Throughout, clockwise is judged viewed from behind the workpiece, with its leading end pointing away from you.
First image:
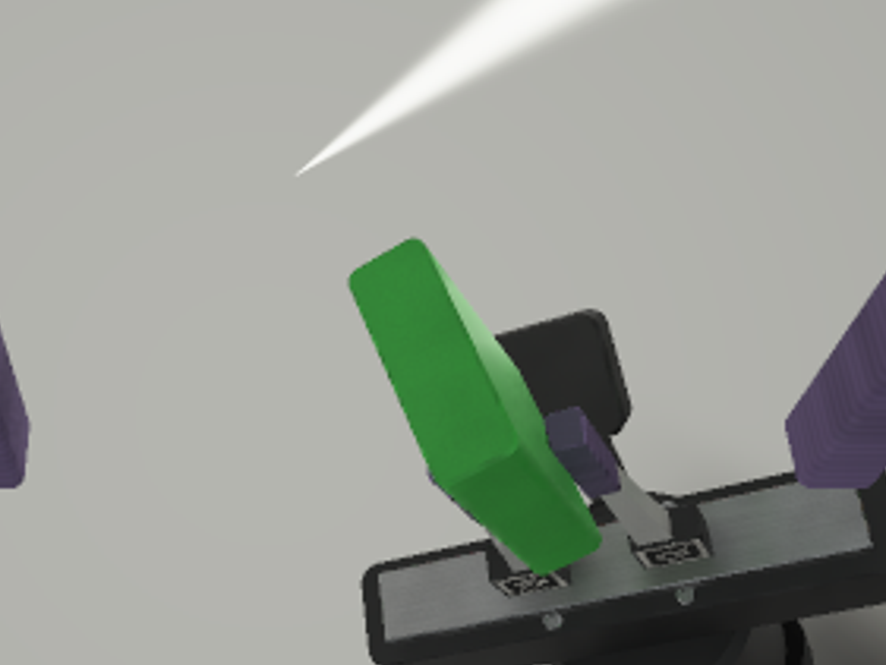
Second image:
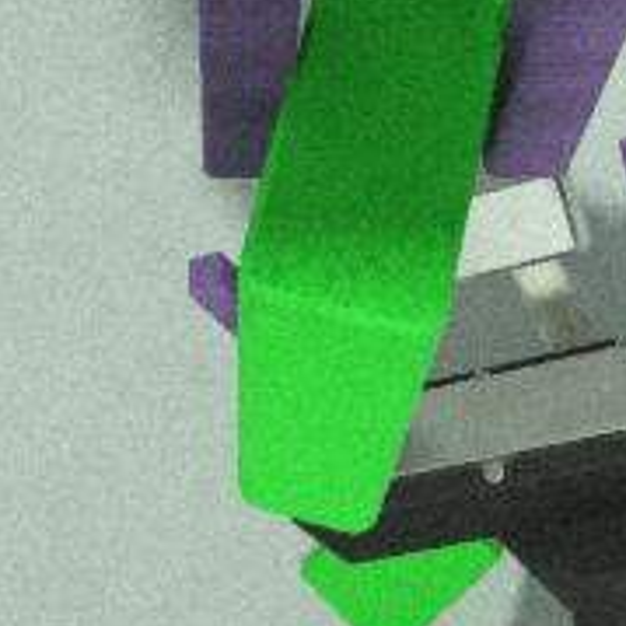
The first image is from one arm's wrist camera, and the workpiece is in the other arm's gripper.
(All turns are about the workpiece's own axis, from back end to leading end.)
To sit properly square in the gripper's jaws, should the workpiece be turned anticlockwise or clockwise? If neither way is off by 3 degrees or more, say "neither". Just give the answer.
anticlockwise
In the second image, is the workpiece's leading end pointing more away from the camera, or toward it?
away
